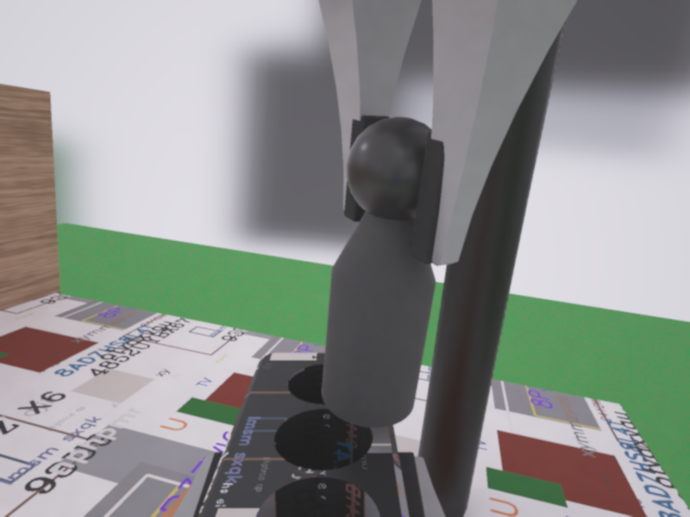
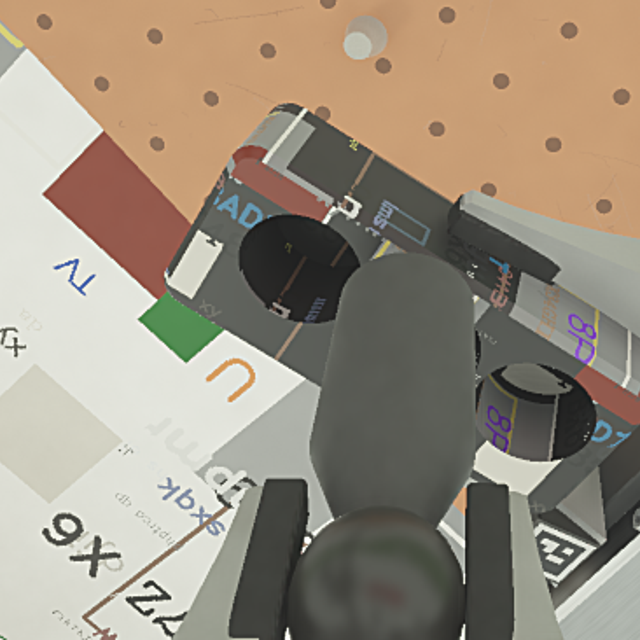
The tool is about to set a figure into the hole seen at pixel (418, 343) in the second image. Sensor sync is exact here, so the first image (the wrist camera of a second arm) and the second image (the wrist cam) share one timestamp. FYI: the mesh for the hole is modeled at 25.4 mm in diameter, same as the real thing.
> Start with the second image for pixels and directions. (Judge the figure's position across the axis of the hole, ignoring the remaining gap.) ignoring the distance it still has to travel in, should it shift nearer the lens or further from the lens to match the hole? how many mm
further from the lens, 13.1 mm
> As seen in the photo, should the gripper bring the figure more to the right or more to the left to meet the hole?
It should bring it more to the right.
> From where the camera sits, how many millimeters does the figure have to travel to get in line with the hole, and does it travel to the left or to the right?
4.2 mm, to the right
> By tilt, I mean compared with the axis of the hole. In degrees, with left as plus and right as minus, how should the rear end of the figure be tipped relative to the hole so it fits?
+9°
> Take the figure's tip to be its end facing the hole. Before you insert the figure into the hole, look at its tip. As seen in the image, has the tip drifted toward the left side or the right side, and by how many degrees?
The left side, 9 degrees
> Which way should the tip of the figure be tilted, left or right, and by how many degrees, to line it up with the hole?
Right, 9 degrees
